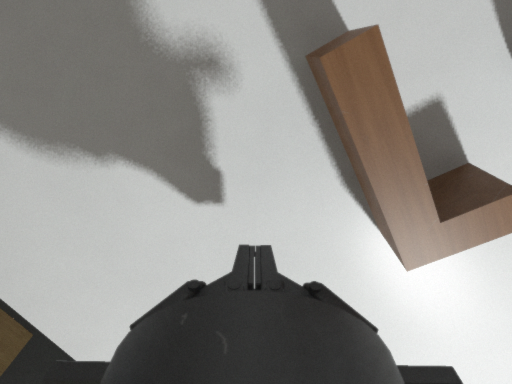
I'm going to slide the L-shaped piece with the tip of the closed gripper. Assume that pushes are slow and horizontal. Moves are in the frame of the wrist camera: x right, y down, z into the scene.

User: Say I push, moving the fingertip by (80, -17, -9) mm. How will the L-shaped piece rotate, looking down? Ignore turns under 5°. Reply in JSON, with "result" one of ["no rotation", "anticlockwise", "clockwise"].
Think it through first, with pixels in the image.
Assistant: The push goes from (254, 259) to (433, 226).
In the image, it goes mostly right.
The center of mass is at (400, 170). Projected to the push's height, it's at (411, 180).
The push's line passes below the center of mass.
Pushing right, below the center of mass, turns it counterclockwise.
Answer: {"result": "anticlockwise"}

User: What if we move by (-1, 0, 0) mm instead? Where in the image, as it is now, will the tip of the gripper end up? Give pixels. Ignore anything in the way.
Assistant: (253, 259)
